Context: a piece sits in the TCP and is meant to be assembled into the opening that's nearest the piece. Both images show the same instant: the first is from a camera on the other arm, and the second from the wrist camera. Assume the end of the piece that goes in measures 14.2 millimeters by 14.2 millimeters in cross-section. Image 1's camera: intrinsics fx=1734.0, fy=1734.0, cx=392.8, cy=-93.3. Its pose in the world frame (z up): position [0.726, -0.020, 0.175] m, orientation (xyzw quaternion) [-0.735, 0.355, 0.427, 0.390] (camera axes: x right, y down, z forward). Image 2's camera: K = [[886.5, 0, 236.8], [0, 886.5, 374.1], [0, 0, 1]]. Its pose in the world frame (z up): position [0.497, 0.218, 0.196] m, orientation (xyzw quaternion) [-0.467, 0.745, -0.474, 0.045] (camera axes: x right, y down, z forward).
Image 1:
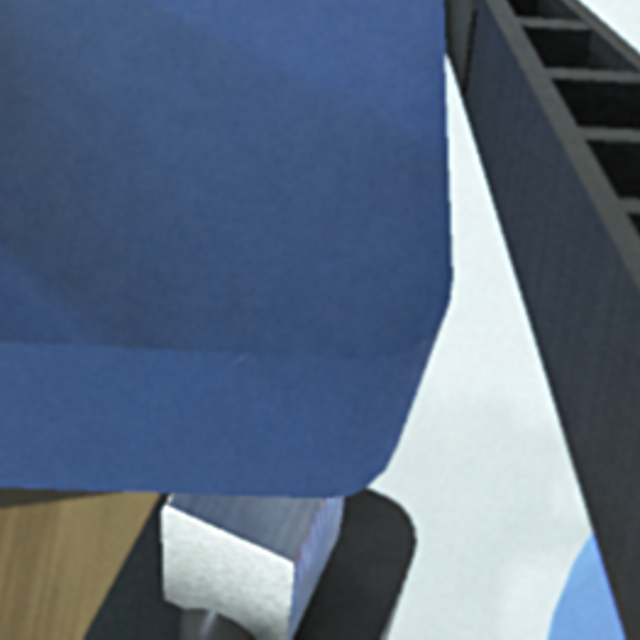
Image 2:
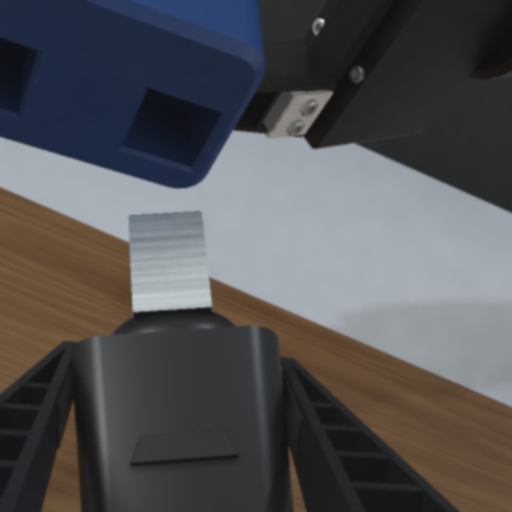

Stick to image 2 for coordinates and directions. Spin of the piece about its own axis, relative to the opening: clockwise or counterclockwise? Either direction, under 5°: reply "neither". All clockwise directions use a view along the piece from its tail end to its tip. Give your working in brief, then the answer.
Across its tip, its midline runs from [132, 237] to [200, 232]
Matched to the opening, that would run from [134, 228] to [197, 241]
So it's rolled about 24° counterclockwise
Final answer: Counterclockwise
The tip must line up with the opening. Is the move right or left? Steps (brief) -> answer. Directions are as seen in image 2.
Tip at [166, 235], opening at [171, 132]
Gap along the axis ≈ 23.2 mm
Pushed straight in, it lands at [166, 154]
Its miss has a component of 5.2 px left
Scale that way ≈ 4.76 px/mm
Offset = 5.2 / 4.76 = 1.1 mm
Final answer: Right
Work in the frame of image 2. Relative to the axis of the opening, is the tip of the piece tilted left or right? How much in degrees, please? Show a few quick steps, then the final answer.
Tip at [166, 235]
50 mm back along its center line: [184, 465]
If it were straight, that would be at [167, 456]
The difference has a component of 16.8 px right
At about 5.91 px/mm, that's 16.8 / 5.91 = 2.8 mm
Its tail end leans asin(2.8 / 50) = 3° that way, so its tip points left
Final answer: 3° left
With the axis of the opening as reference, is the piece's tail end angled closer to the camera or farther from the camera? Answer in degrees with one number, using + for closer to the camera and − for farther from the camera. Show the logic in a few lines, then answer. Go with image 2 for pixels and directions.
If it were straight, the piece would be seen about 47° from end-on
It's seen about 52° from end-on
Its tail end leans 52 - 47 = 5° farther from the camera, so its tip points closer to the camera
Final answer: -5
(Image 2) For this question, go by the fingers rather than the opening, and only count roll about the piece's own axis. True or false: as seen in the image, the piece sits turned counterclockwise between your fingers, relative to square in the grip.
True
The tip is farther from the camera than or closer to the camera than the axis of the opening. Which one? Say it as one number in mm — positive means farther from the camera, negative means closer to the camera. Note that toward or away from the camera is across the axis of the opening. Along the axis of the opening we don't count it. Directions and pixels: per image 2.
6.0
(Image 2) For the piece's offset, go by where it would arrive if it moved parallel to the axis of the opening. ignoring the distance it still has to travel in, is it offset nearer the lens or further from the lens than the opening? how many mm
further from the lens, 6.0 mm
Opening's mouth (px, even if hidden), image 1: [212, 363]
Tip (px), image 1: [259, 474]
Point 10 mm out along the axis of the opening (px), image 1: [206, 408]
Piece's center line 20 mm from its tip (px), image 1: [253, 557]
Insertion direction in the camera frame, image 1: [0.14, -0.62, -0.77]
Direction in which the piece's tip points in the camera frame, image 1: [0.09, -0.68, -0.72]
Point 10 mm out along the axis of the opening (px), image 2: [171, 166]
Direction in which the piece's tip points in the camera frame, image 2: [-0.10, -0.87, 0.48]
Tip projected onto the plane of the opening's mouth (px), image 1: [279, 379]
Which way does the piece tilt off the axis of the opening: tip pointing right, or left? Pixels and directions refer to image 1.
Left
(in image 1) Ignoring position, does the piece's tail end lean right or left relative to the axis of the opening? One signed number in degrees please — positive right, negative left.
3
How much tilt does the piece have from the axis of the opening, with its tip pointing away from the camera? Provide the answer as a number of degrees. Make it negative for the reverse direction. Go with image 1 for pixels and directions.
4
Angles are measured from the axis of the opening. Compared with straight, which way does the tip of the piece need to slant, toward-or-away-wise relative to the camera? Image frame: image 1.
Toward the camera
